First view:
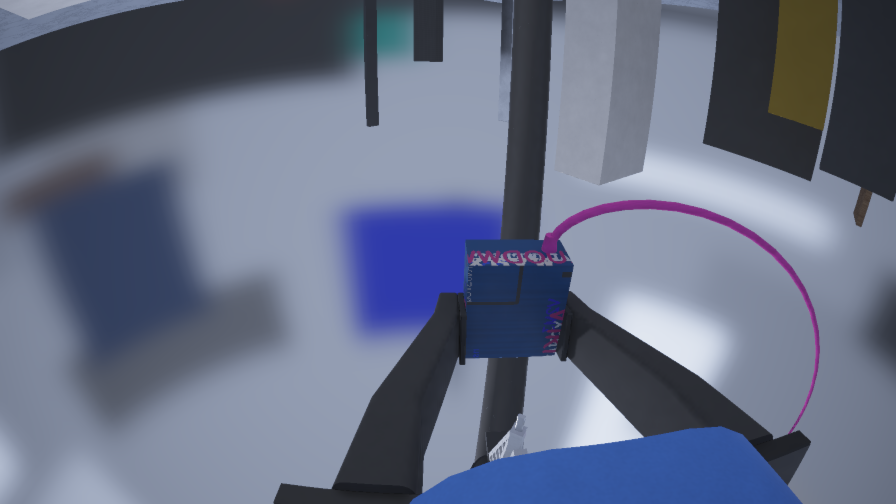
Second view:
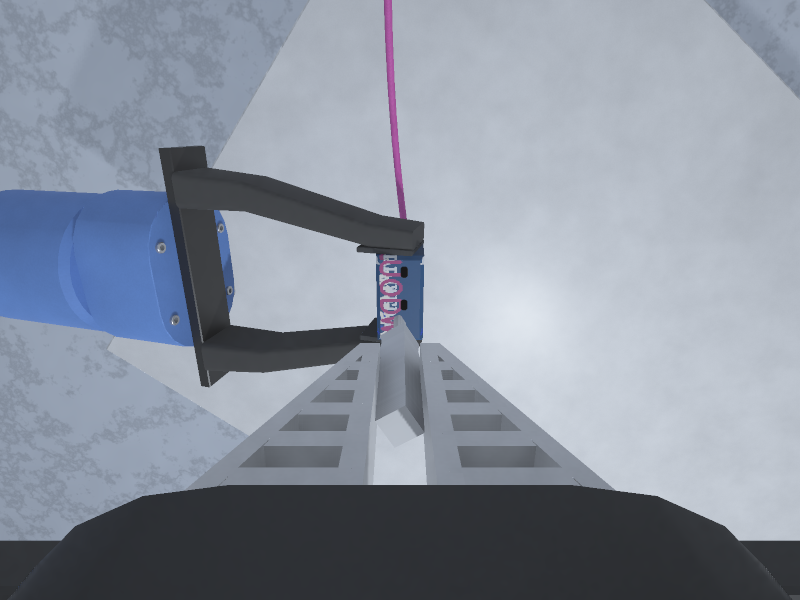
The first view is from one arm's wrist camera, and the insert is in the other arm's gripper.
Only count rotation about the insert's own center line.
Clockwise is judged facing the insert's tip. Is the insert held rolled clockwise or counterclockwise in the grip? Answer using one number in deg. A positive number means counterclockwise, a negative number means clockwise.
-31
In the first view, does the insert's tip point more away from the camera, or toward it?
toward
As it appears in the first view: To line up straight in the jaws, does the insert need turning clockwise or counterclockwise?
counterclockwise
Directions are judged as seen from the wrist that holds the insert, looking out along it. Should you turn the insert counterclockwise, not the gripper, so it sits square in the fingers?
no
